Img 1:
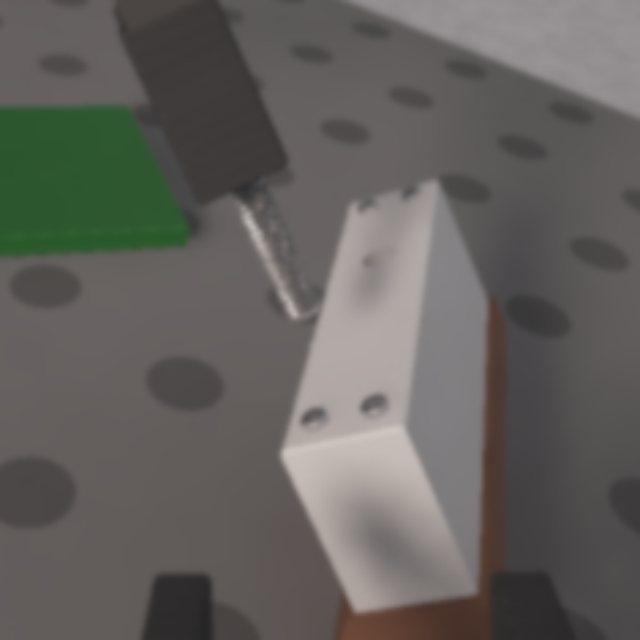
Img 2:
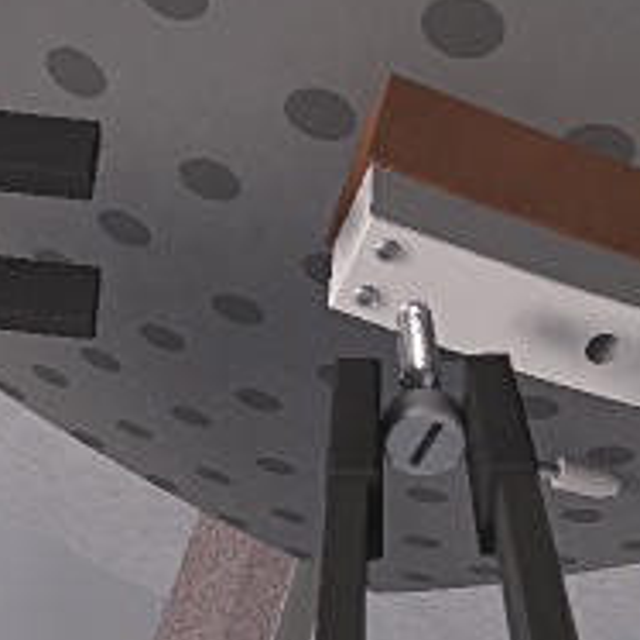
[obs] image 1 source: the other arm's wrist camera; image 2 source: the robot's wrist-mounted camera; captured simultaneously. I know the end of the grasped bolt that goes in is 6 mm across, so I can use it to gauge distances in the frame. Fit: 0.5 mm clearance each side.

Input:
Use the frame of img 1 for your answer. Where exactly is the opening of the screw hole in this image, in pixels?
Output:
[379, 256]

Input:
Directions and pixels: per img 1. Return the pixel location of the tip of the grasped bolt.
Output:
[304, 309]

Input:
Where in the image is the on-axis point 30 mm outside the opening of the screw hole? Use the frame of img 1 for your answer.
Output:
[320, 121]

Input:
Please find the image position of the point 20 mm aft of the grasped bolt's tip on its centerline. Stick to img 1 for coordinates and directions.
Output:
[254, 200]

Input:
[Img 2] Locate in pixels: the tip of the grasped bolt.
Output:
[415, 316]

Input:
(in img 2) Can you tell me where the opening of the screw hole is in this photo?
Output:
[603, 348]

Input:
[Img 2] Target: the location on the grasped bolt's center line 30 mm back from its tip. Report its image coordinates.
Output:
[423, 411]

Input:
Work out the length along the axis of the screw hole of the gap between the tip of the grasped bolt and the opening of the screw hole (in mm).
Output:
15.7 mm

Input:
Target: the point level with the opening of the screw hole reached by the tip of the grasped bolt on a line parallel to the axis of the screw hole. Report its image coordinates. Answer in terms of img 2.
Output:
[411, 277]

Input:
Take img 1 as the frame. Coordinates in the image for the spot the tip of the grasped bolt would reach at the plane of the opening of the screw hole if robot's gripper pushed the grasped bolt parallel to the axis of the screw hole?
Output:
[342, 392]

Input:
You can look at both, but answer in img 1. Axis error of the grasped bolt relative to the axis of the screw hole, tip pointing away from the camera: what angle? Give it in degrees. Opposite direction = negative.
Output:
0.0

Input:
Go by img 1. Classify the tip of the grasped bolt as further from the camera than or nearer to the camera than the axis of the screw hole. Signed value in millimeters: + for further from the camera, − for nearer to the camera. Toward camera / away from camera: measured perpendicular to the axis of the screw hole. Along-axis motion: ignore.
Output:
-37.8

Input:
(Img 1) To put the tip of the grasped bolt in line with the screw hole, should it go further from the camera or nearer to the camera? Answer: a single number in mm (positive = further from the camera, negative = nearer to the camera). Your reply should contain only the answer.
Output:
+37.8

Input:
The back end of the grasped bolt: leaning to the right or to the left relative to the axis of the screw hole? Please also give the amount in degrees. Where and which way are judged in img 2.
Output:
0.0°

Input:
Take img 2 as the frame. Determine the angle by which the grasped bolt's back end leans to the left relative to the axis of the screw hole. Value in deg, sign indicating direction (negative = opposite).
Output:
0.0
